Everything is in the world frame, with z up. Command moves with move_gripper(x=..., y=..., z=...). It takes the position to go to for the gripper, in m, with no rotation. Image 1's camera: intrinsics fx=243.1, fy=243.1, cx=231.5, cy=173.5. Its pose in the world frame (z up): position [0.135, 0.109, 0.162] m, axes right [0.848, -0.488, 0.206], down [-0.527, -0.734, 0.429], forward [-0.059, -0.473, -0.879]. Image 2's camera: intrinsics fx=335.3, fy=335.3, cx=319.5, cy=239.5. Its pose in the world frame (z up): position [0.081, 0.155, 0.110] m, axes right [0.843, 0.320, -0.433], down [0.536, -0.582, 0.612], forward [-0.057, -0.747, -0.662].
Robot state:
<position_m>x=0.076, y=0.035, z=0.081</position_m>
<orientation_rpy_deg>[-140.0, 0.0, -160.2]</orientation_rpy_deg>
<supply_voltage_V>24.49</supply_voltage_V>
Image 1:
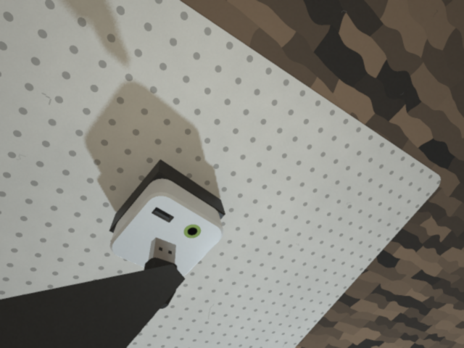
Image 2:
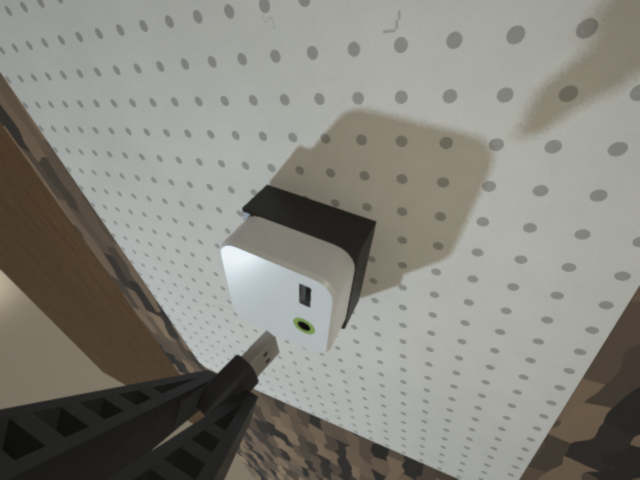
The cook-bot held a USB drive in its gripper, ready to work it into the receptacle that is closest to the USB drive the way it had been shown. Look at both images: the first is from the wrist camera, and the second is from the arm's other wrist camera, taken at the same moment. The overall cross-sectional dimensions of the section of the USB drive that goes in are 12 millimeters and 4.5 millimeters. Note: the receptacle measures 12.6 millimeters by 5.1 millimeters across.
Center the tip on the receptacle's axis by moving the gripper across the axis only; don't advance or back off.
move_gripper(x=0.077, y=0.038, z=0.081)
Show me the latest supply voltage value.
24.49 V
